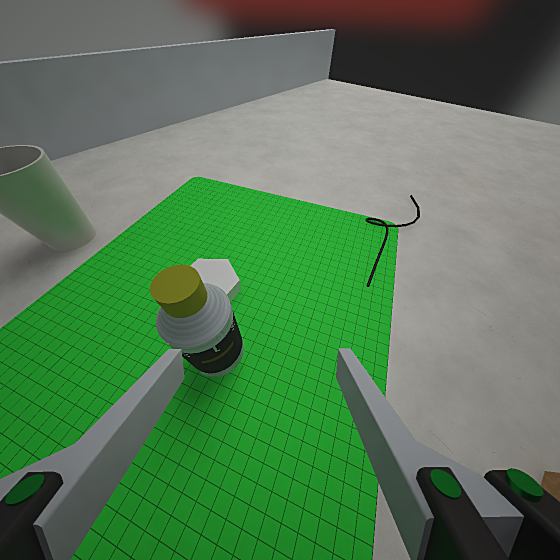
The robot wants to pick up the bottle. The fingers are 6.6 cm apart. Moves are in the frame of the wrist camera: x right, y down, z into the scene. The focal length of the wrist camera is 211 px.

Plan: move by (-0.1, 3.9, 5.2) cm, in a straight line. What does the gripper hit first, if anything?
Nothing
